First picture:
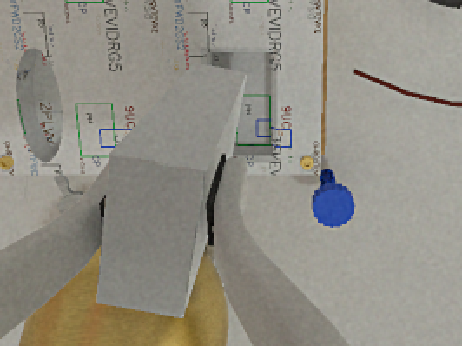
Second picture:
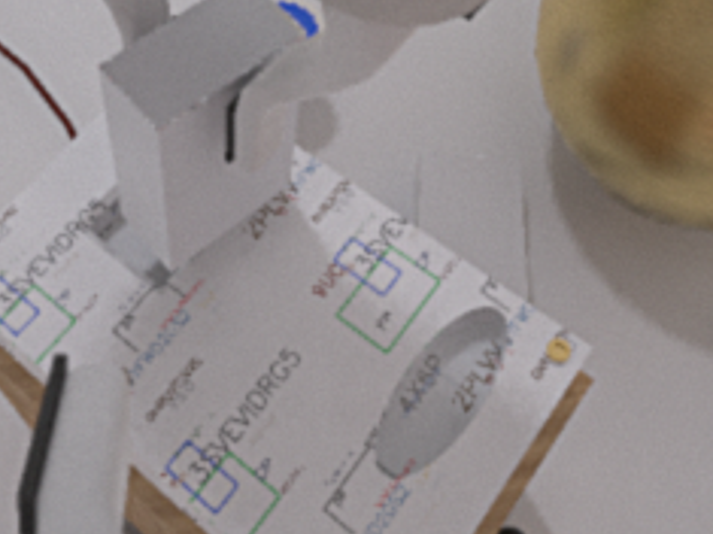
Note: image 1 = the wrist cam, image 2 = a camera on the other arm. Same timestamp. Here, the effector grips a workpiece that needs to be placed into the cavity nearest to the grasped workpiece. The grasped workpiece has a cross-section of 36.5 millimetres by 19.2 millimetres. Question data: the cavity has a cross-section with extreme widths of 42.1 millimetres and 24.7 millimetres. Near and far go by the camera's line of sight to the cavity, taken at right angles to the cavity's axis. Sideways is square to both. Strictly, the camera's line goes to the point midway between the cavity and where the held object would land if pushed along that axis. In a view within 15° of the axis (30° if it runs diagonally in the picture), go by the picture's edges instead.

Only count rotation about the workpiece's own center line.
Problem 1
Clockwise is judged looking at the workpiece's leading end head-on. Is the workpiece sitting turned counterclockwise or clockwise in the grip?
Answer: Counterclockwise
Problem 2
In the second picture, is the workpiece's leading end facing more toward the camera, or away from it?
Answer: Away
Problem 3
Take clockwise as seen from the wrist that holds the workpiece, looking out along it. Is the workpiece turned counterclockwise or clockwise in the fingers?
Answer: Clockwise
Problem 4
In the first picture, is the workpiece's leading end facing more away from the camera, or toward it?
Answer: Away
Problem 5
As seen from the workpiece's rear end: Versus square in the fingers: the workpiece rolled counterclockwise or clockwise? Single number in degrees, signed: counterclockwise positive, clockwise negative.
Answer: -11
